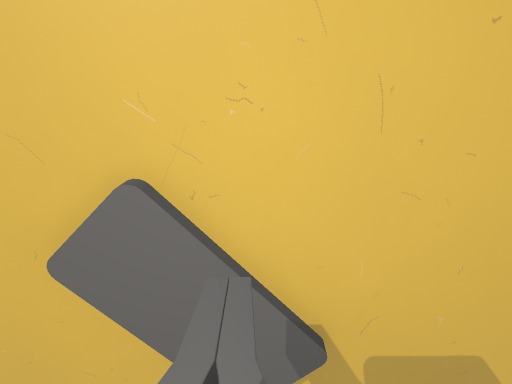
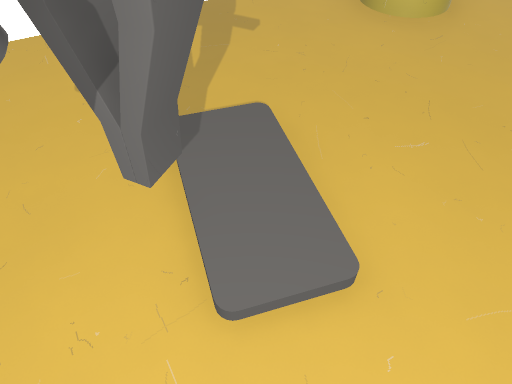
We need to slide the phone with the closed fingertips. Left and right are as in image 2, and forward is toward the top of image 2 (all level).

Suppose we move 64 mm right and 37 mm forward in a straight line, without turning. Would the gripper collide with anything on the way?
No
